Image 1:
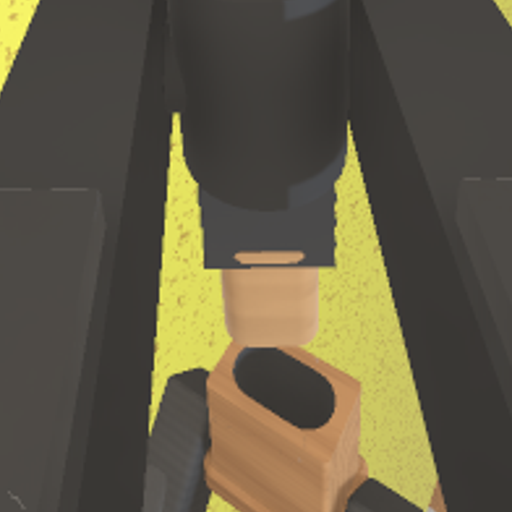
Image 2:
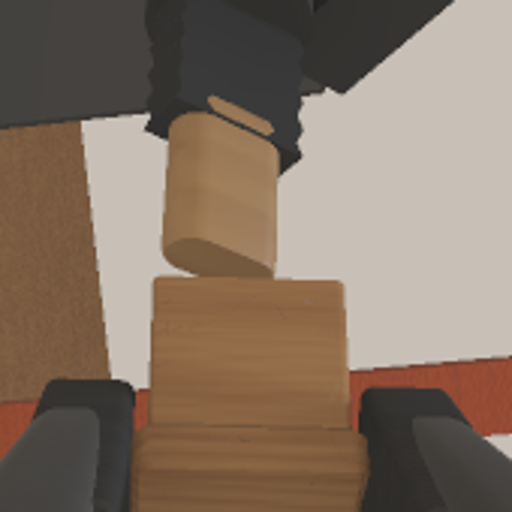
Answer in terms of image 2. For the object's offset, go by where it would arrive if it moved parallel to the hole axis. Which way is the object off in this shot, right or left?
It's off to the left.
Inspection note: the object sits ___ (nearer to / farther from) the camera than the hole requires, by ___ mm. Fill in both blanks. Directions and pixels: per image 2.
Farther from, 2.1 mm
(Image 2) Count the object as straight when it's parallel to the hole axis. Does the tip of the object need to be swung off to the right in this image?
Yes.
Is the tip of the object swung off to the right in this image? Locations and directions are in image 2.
No.
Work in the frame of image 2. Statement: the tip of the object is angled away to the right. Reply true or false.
false
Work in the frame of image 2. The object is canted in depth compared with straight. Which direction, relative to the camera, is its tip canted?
Away from the camera
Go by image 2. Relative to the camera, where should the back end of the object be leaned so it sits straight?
Away from the camera
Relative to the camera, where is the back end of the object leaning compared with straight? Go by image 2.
Toward the camera
